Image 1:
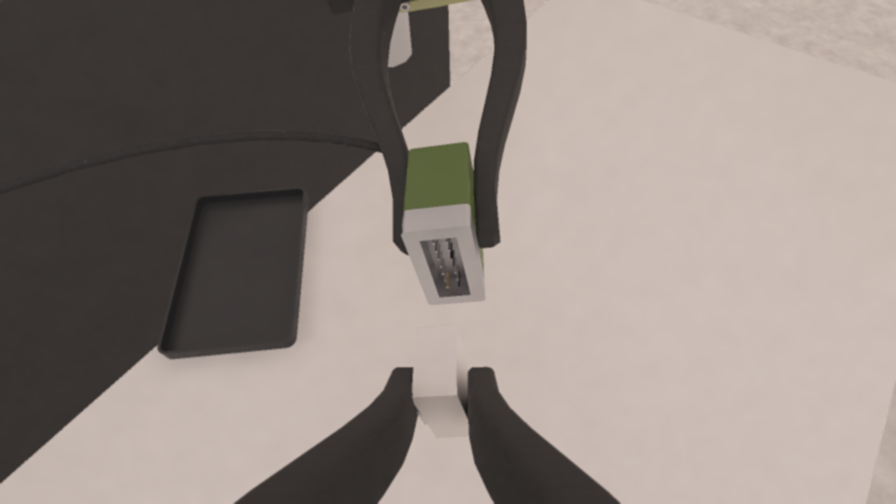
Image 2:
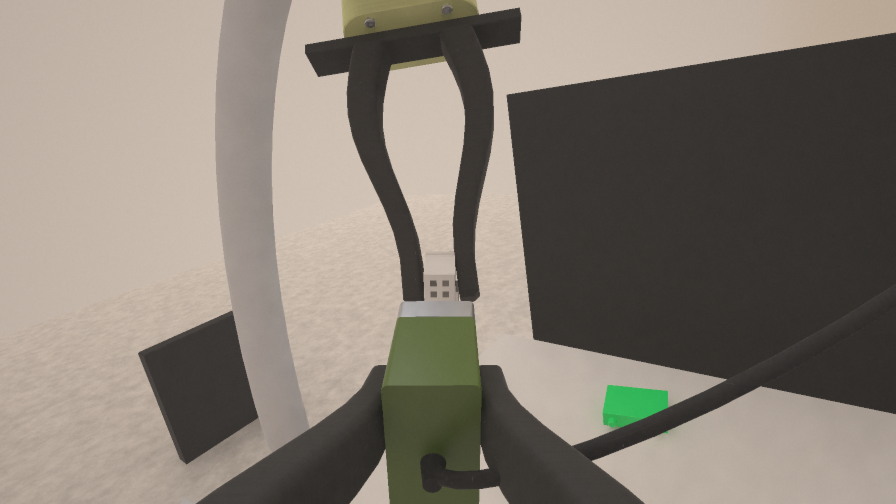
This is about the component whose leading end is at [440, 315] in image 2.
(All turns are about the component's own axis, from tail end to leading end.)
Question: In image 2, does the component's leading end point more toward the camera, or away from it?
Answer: toward
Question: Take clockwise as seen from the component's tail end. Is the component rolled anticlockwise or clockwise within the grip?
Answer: anticlockwise
